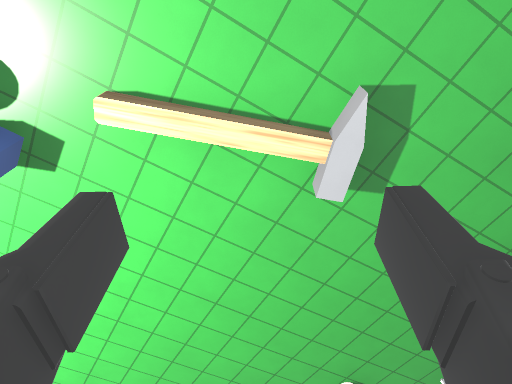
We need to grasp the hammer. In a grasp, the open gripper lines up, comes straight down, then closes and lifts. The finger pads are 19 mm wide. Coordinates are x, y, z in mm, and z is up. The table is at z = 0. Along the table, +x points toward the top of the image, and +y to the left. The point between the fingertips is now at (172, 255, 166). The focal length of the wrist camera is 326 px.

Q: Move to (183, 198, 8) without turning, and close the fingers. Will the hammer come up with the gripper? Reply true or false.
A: false

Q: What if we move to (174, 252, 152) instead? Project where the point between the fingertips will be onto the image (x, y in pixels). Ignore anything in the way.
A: (258, 184)

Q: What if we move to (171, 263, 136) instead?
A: (228, 171)

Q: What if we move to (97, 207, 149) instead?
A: (361, 337)

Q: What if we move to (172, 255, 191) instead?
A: (245, 290)
